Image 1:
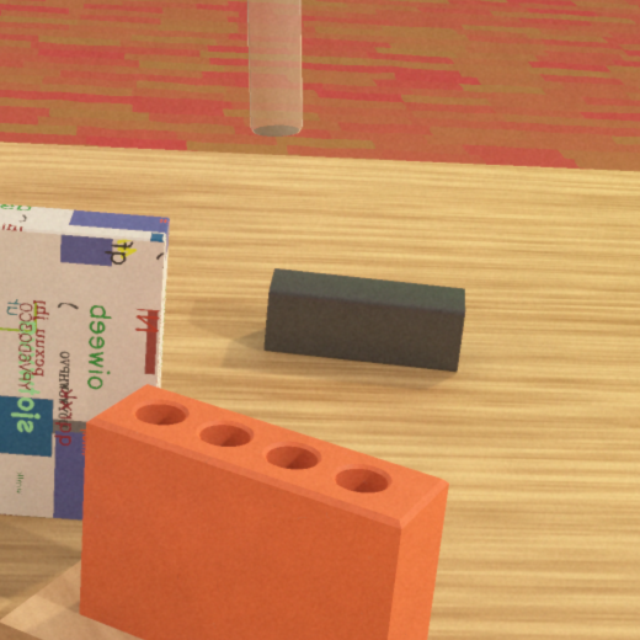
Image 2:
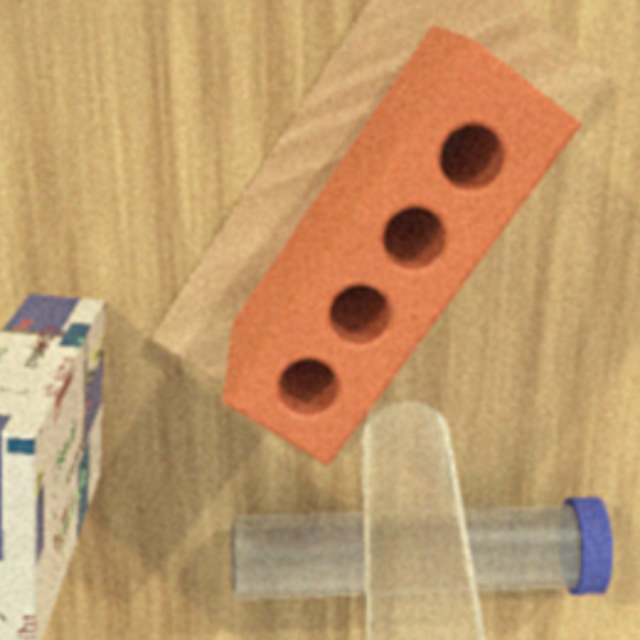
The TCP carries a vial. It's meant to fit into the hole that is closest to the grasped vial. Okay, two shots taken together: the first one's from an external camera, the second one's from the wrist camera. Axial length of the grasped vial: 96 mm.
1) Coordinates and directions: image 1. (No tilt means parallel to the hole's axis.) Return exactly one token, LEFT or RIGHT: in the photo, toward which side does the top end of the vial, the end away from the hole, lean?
LEFT

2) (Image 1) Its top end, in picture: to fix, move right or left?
right

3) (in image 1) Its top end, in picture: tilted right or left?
left

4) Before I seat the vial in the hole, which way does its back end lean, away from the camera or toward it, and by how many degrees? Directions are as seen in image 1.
Away from the camera, by 2.7 degrees.

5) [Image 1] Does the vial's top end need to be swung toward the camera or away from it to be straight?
The top end needs to be swung toward the camera.

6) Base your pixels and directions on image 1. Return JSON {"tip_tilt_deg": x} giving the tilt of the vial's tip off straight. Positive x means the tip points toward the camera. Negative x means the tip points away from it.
{"tip_tilt_deg": 2.7}

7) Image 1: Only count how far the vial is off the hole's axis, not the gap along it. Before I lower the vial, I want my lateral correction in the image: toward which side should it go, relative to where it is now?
The left.

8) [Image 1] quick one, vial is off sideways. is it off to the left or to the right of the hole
to the right

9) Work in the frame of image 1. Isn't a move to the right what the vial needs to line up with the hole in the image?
No
